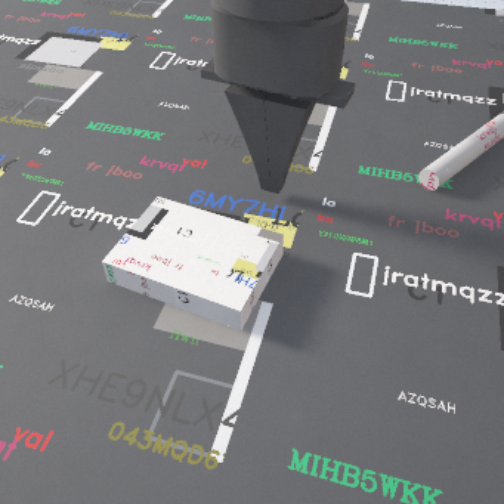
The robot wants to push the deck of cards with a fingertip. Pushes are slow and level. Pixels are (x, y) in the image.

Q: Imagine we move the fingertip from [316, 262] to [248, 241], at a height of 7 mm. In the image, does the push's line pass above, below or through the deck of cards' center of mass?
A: Above it

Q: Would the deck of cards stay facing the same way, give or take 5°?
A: No
